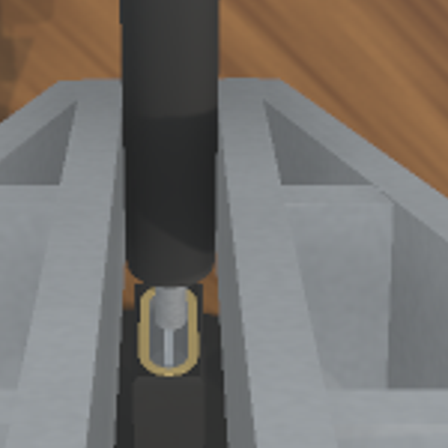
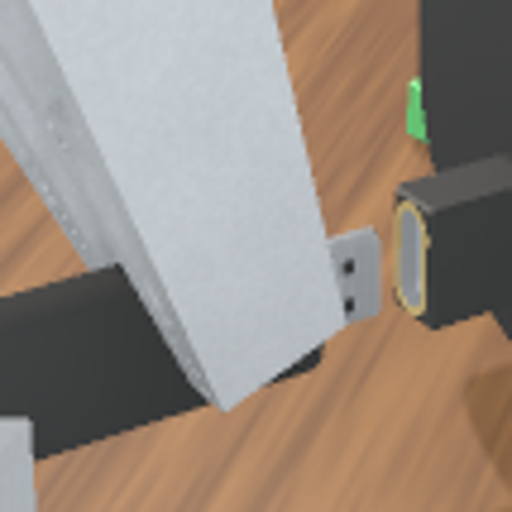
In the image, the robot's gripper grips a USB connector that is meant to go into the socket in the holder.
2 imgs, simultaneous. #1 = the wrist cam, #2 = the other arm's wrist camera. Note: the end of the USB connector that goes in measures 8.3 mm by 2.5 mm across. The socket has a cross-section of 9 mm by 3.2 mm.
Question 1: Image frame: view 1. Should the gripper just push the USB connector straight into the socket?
Yes. It's lined up and straight, so slide it straight in.
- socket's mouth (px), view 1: (168, 328)
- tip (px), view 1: (170, 296)
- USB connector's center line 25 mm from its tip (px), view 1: (170, 45)
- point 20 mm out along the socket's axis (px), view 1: (167, 140)
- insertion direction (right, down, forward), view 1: [0.02, 0.78, 0.63]
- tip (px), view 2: (373, 270)
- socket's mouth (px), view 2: (411, 259)
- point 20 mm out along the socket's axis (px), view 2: (206, 322)
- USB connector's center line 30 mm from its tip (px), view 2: (53, 369)
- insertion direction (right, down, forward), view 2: [0.83, -0.31, 0.46]
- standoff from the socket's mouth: 3.7 mm
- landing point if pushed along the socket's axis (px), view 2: (410, 259)
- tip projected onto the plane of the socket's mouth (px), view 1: (170, 328)
